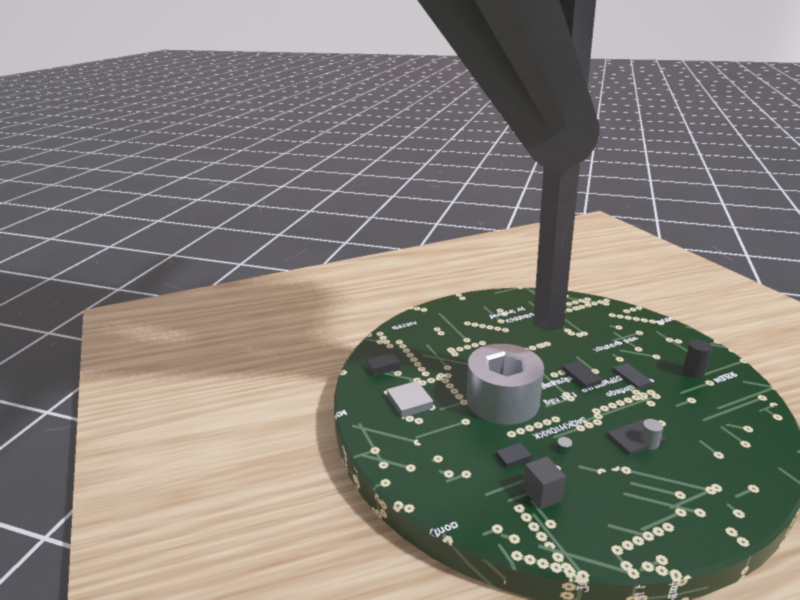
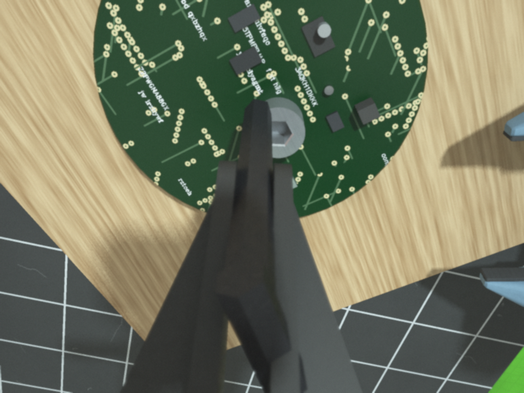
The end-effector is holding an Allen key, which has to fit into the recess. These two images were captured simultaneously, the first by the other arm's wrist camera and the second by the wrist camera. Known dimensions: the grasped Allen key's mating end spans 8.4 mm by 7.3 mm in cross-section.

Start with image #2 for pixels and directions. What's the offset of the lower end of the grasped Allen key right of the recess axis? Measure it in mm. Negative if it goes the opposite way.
-6.6
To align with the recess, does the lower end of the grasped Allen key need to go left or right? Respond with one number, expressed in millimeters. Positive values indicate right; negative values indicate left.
6.6
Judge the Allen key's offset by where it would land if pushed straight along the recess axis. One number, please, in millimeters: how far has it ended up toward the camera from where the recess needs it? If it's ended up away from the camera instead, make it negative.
+10.2 mm
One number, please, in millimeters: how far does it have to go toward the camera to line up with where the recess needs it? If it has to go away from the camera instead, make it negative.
-10.2 mm
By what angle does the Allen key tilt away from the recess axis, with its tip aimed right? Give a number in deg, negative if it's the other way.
-1
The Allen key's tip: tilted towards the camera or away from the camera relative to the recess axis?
towards
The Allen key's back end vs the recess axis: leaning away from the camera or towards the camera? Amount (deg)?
away, 2°
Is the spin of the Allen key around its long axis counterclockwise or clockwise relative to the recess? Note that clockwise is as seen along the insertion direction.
clockwise
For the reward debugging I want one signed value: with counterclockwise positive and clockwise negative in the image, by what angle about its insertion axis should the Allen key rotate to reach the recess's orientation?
11°
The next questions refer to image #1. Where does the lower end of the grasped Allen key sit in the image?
(548,322)
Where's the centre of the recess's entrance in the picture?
(505,363)
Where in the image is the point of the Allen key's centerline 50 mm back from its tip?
(566,109)
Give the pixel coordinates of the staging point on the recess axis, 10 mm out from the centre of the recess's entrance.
(508,328)
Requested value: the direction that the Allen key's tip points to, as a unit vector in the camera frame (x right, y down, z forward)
[0.05, 0.87, 0.48]
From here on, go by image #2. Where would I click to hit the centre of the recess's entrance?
(278,133)
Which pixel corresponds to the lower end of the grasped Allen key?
(258,110)
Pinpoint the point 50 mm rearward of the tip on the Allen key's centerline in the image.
(253,195)
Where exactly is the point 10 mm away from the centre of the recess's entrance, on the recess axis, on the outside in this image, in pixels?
(278,145)
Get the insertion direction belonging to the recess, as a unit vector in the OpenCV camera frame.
[0.02, -0.49, 0.87]
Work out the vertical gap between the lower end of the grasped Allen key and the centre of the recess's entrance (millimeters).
7.9 mm
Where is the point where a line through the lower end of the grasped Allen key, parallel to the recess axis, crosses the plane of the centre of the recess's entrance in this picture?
(259,102)
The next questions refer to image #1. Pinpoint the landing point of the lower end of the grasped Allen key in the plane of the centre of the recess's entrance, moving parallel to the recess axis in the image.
(545,350)
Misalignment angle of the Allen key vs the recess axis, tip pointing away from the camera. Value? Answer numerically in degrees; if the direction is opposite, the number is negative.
1
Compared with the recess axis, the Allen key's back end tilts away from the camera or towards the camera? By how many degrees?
towards, 1°
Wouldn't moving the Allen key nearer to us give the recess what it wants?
Yes
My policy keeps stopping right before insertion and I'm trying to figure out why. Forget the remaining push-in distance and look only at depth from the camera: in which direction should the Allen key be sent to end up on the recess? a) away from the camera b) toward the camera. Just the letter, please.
b
